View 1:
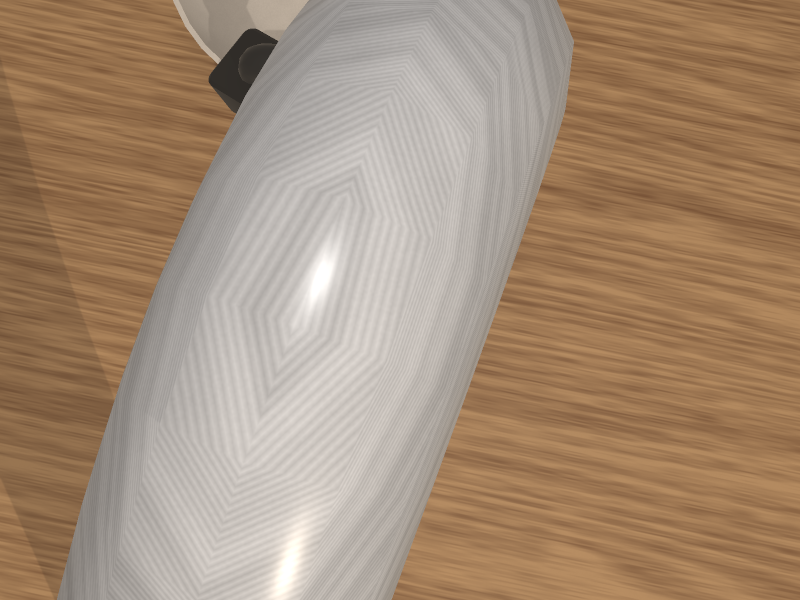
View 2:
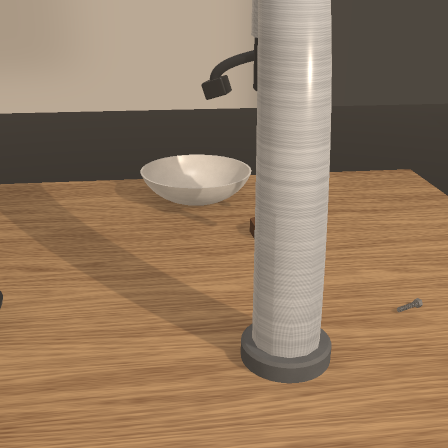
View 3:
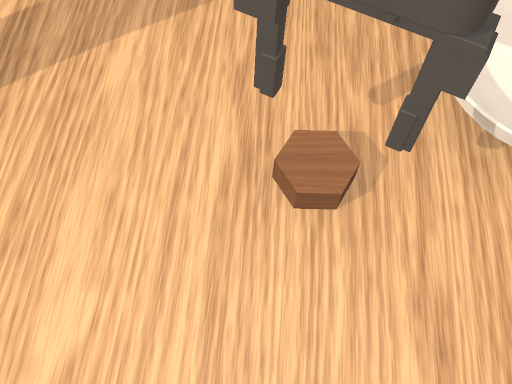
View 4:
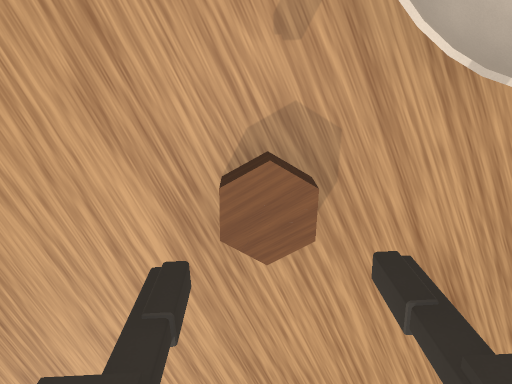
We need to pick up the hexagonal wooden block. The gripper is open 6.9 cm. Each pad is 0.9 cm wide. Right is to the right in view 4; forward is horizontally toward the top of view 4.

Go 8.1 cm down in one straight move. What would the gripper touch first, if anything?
The table
